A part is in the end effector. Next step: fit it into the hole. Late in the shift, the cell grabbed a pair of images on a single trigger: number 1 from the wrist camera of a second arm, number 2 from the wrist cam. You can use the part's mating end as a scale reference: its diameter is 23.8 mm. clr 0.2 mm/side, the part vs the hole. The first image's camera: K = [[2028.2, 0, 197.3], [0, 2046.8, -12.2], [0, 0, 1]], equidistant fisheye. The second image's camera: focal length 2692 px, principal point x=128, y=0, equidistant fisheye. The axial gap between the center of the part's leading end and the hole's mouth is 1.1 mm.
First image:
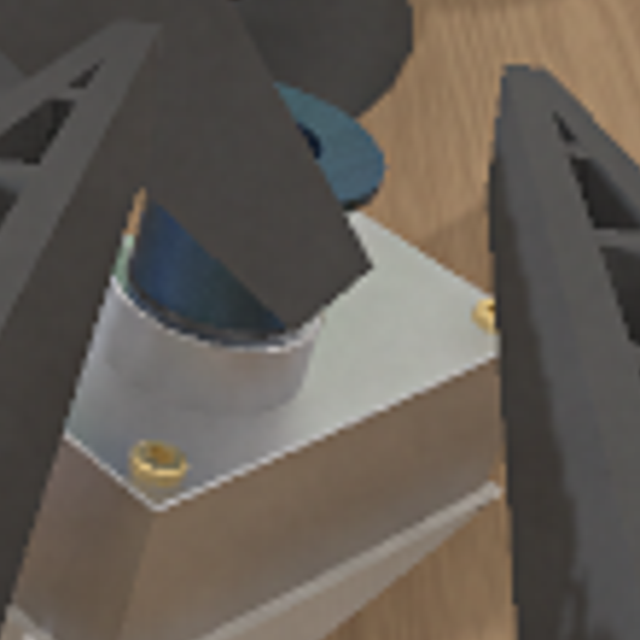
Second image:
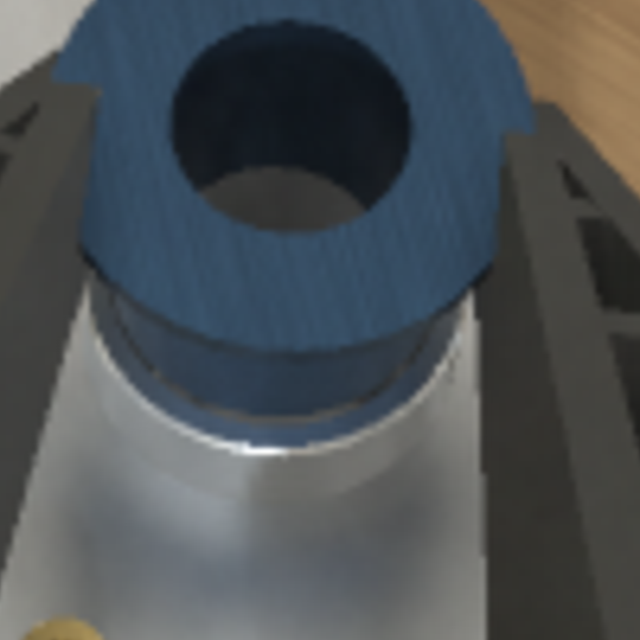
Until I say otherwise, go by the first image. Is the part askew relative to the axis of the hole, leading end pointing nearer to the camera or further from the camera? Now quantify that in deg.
0 degrees

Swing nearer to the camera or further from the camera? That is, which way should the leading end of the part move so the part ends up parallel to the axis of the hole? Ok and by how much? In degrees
0 degrees

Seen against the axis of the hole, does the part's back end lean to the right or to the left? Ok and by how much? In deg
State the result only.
0 degrees
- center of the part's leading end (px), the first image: x=220, y=278
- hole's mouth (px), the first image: x=218, y=285
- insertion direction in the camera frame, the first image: [-0.23, 0.89, 0.38]
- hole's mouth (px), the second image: x=276, y=272
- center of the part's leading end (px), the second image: x=275, y=264
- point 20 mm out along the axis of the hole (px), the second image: x=290, y=140
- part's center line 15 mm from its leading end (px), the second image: x=286, y=167
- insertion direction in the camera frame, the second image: [0.00, 0.52, 0.85]
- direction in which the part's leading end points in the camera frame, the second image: [0.00, 0.52, 0.85]
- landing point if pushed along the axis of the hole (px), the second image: x=274, y=271
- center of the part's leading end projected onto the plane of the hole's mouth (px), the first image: x=218, y=285
